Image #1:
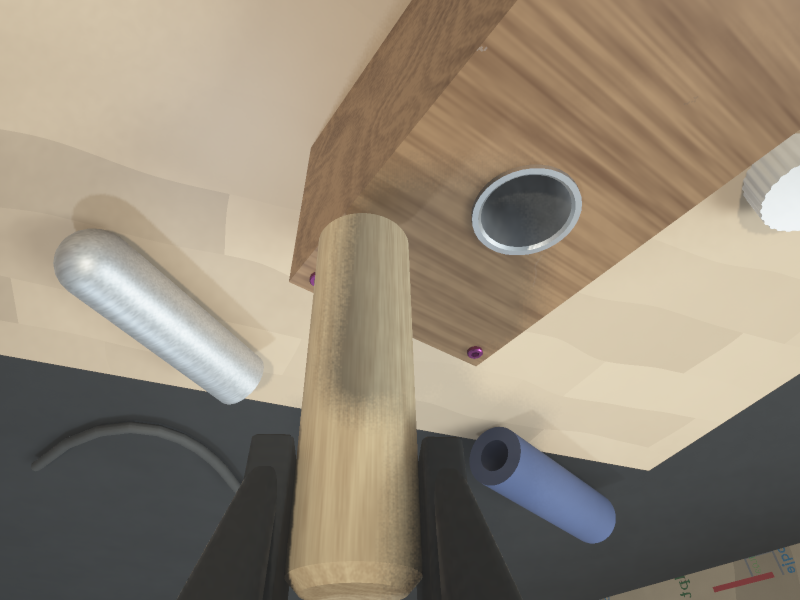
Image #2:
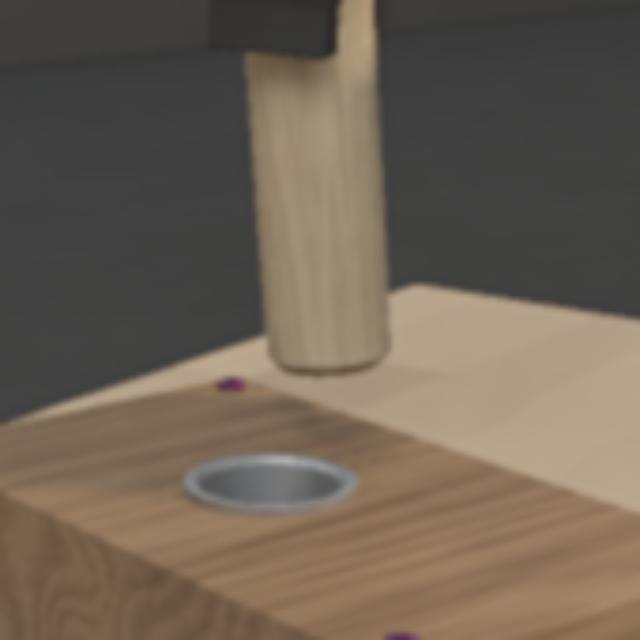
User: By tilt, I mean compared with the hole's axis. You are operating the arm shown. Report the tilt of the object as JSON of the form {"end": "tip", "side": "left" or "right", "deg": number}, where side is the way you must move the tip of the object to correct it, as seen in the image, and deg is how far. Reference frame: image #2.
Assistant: {"end": "tip", "side": "left", "deg": 4}

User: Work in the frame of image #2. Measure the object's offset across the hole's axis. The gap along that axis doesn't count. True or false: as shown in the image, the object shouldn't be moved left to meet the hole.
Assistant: False

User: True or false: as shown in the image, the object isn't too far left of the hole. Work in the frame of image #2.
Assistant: True

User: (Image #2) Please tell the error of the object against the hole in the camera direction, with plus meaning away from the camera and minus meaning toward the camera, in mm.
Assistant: +34.9 mm
